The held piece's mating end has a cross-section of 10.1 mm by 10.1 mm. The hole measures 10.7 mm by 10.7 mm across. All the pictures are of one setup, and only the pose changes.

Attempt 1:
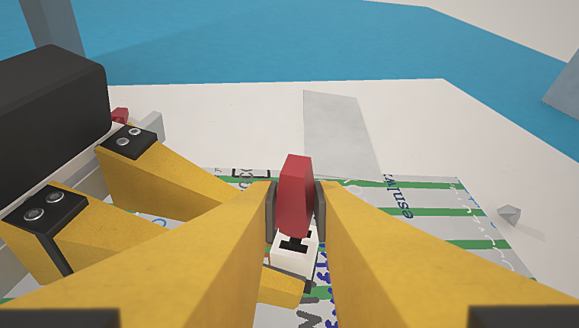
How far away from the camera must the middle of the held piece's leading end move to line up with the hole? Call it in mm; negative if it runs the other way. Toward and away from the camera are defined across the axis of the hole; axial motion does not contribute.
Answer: -0.2
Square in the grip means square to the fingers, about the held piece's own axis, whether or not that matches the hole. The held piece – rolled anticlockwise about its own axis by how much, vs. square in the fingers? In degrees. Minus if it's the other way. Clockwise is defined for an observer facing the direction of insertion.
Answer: -14
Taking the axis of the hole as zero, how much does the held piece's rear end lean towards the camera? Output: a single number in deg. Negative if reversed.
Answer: 0
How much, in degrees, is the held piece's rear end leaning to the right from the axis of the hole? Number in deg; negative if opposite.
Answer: 0
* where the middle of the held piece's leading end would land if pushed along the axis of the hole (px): (295, 238)
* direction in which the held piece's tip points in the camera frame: [-0.01, 0.80, 0.60]
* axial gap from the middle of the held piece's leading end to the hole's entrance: 4.0 mm

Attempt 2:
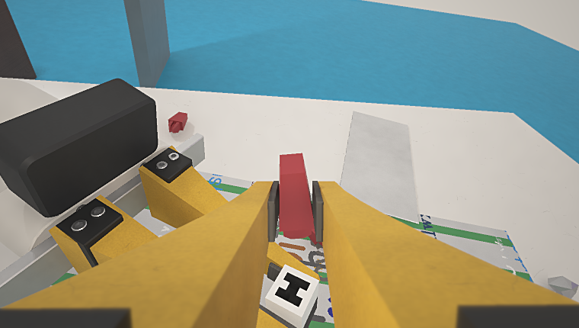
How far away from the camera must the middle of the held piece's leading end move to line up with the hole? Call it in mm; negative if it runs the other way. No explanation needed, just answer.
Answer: -8.8
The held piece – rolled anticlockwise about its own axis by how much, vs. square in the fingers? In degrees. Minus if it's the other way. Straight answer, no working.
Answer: 3
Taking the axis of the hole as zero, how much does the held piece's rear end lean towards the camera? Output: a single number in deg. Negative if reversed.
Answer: -2
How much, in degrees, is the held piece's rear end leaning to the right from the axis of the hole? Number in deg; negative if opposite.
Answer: -3
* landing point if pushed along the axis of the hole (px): (297, 268)
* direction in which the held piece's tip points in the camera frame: [0.05, 0.82, 0.57]
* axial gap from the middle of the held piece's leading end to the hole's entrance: 24.0 mm

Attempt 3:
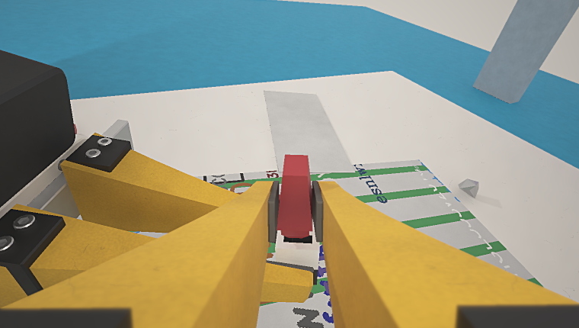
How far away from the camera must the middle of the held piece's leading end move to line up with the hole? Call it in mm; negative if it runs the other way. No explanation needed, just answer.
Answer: 0.9
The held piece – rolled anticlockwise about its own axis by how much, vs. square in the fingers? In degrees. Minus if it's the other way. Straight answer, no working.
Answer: -3
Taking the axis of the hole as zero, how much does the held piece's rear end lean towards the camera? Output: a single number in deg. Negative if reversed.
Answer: 0
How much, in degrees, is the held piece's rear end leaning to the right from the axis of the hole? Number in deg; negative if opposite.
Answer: 0
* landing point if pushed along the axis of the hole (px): (295, 232)
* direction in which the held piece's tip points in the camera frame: [-0.01, 0.80, 0.60]
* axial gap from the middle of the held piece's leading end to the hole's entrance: 0.2 mm

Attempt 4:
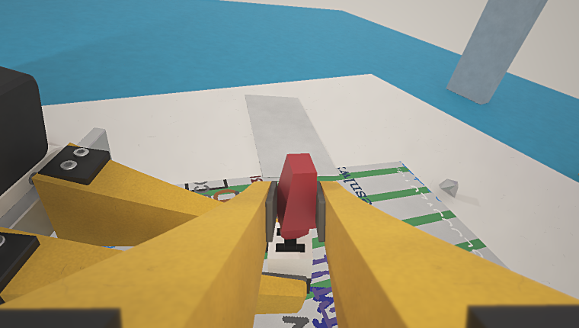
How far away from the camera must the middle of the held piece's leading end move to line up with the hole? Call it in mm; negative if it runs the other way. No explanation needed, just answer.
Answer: -1.9
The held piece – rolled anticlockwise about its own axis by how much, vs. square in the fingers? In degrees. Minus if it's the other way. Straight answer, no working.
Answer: 12
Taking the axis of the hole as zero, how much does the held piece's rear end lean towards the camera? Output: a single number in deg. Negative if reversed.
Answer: -2
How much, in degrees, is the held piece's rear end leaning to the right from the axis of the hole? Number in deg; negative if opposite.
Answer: 5
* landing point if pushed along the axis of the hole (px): (290, 235)
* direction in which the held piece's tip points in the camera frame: [-0.12, 0.82, 0.55]
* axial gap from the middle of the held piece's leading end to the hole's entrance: 1.2 mm

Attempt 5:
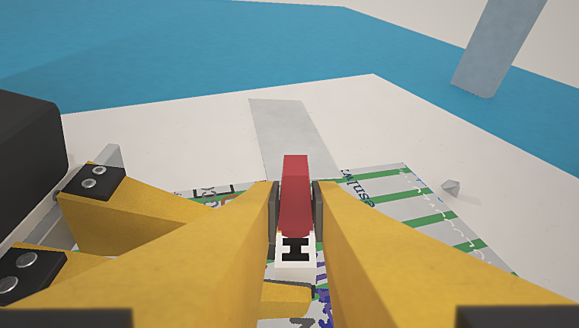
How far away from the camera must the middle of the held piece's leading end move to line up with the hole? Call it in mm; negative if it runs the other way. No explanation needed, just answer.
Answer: 0.0
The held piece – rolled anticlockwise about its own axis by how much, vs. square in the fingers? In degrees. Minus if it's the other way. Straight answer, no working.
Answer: 0
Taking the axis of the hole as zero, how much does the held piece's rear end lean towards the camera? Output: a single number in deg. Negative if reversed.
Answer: 0
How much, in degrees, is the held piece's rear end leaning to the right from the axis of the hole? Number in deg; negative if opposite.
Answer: 0
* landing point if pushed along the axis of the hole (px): (295, 249)
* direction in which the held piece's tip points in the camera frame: [-0.01, 0.80, 0.59]
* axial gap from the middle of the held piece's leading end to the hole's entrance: 10.6 mm
